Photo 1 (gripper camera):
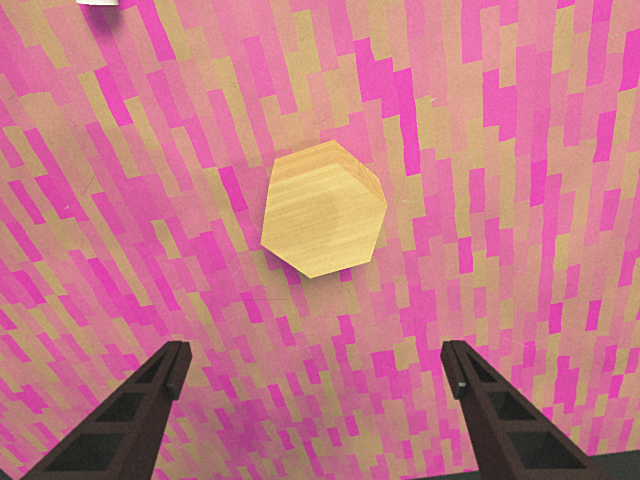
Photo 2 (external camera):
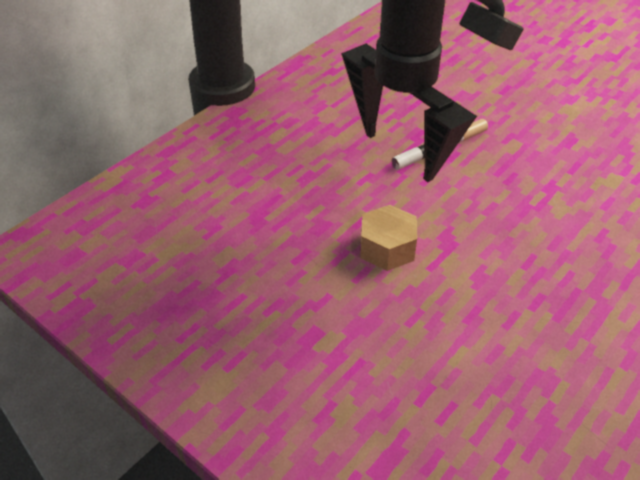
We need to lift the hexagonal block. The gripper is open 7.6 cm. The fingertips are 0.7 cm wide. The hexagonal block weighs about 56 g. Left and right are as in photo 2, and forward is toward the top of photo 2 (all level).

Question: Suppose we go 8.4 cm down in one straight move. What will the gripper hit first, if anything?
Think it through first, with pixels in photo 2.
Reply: Path of the gripper's tip: (398, 157) to (392, 220)
Height above the table: 12.0 cm to 3.6 cm
Nothing is in the way.
Answer: Nothing
